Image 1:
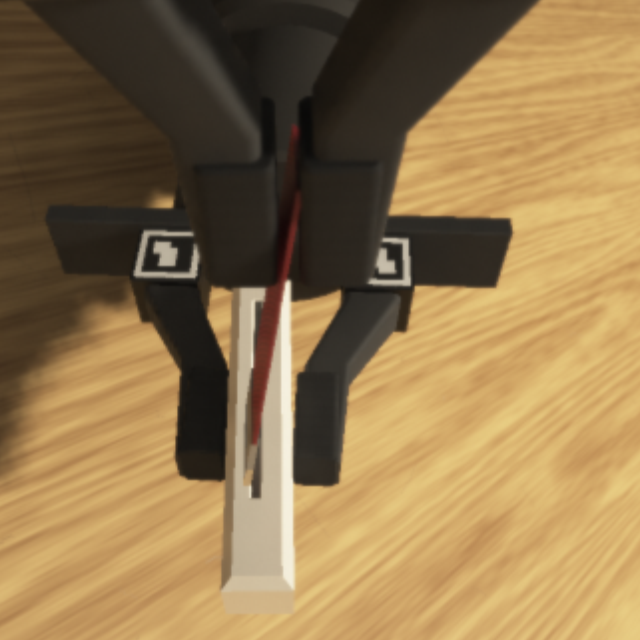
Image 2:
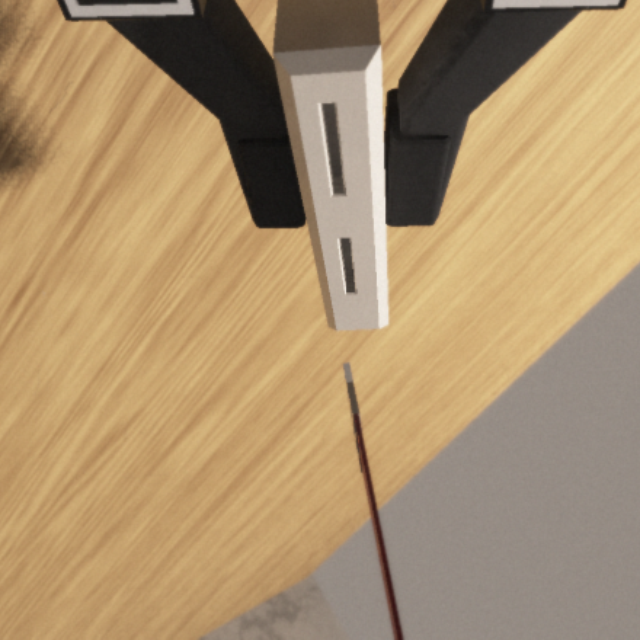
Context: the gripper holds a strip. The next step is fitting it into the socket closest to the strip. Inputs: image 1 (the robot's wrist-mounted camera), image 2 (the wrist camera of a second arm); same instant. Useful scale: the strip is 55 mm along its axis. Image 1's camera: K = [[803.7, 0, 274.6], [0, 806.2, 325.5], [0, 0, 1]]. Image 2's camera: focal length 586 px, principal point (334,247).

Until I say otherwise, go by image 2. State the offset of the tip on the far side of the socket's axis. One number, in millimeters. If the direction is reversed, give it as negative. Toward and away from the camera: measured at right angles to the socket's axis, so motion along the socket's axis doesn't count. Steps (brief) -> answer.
Image 2: tip at (350,394), socket at (347,268)
Image 1: tip at (247,445), socket at (255,454)
Let g be the gap along the axis, d the offset away from image 2's camera, and s the offset to the right in image 2
s ≈ 0.1 mm
In image 2 it looks 22.1 mm out along the axis: 0.83 g + 0.55 d = 22.1
In image 1 it looks 1.6 mm out along the axis: 0.45 g - 0.88 d - 0.14 s = 1.6
Solving: g = 20.8 mm, d = 8.8 mm
Answer: 8.8
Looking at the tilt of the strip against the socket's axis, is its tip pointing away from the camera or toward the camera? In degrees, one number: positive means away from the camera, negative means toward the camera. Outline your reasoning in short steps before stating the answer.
If it were straight, the strip would be seen about 69° from end-on
It's seen about 54° from end-on
Its rear end leans 69 - 54 = 15° toward the camera, so its tip points away from the camera
Answer: 15
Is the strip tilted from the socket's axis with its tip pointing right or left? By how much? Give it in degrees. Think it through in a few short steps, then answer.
Tip at (350,394)
30 mm back along its center line: (385,574)
If it were straight, that would be at (354,592)
The difference has a component of 30.8 px right
At about 7.11 px/mm, that's 30.8 / 7.11 = 4.3 mm
Its rear end leans asin(4.3 / 30) = 8° that way, so its tip points left
Answer: Left, 8 deg
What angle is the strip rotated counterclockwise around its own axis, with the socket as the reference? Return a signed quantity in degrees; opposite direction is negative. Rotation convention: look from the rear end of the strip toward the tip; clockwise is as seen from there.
0
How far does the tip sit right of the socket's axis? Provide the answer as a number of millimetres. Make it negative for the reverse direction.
0.1
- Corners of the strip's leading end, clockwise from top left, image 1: (245,408), (251,409), (250,486), (243,485)
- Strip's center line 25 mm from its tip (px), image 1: (266,335)
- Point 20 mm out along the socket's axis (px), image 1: (251,403)
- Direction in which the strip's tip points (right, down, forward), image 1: [-0.14, 0.76, 0.63]
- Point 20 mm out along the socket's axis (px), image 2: (349,370)
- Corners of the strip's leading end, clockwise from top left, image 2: (342,363), (349,362), (357,422), (351,423)
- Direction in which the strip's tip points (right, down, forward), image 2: [-0.14, -0.62, 0.77]
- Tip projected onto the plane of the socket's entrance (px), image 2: (348,292)
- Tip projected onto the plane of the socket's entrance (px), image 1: (253,495)
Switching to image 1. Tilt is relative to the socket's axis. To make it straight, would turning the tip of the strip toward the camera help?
No
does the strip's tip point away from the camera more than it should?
no
